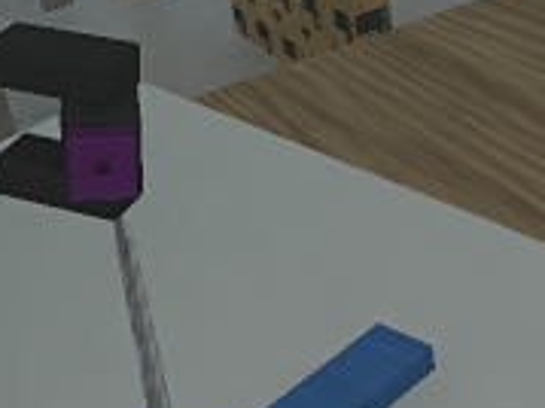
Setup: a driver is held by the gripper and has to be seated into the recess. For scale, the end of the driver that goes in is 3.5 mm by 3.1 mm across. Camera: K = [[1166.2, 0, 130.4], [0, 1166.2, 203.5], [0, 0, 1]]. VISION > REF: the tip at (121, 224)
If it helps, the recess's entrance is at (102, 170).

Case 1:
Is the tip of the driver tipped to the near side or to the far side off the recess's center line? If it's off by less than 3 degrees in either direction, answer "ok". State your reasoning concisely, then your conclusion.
Tip at (121, 224)
50 mm back along its center line: (149, 360)
If it were straight, that would be at (132, 396)
The difference has a component of 32.7 px to the near side
At about 5.21 px/mm, that's 32.7 / 5.21 = 6.3 mm
Its rear end leans asin(6.3 / 50) = 7° that way, so its tip points to the far side
Final answer: far side
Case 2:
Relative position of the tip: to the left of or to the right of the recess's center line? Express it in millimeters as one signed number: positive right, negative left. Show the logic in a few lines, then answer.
Tip at (121, 224), recess at (102, 170)
Gap along the axis ≈ 21.3 mm
Pushed straight in, it lands at (118, 169)
Its miss has a component of 15.7 px right
Scale that way ≈ 4.9 px/mm
Offset = 15.7 / 4.9 = 3.2 mm
Final answer: +3.2
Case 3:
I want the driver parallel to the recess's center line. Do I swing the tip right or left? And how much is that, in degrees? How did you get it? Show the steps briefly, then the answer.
Tip at (121, 224)
50 mm back along its center line: (149, 360)
If it were straight, that would be at (132, 396)
The difference has a component of 18.0 px right
At about 6.65 px/mm, that's 18.0 / 6.65 = 2.7 mm
Its rear end leans asin(2.7 / 50) = 3° that way, so its tip points left
Final answer: right, 3 degrees
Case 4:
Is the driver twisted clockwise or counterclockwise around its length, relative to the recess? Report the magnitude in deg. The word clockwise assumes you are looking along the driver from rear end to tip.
Hard to tell from this view: probably between 20 degrees clockwise and 27 degrees counterclockwise. I'd look again from closer, or from another side.
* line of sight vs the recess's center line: 29 degrees
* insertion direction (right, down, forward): [-0.04, -0.51, 0.86]
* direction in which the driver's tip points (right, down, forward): [-0.09, -0.39, 0.92]
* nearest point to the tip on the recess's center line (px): (104, 224)
